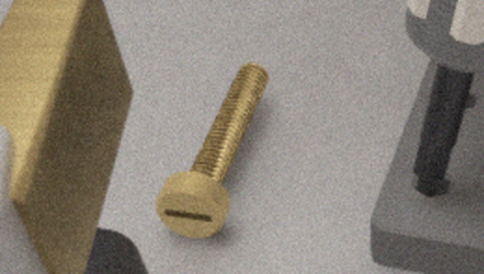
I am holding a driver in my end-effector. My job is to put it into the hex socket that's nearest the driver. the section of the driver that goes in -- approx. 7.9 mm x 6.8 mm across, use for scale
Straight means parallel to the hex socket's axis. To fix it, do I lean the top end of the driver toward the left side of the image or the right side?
Left side
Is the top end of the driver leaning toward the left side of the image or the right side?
Right side
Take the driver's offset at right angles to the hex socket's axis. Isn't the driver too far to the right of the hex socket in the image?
No
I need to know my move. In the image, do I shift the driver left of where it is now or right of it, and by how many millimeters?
Right of it, 0.8 mm
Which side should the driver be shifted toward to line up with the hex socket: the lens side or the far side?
the far side
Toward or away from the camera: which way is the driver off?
Toward the camera
